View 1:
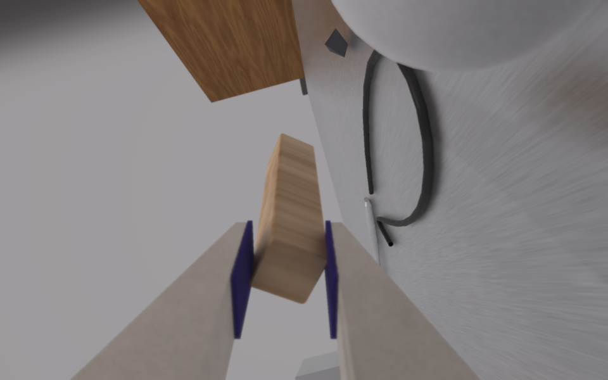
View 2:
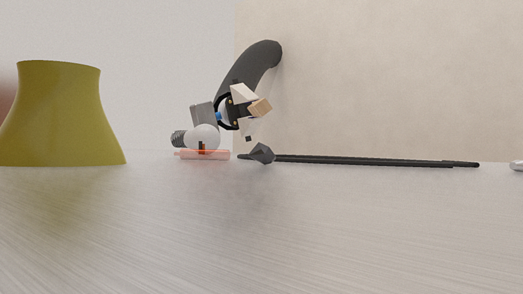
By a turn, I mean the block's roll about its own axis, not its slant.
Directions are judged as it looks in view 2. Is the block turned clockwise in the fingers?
No

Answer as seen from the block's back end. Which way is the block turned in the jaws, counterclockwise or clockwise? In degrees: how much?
Clockwise, 24°
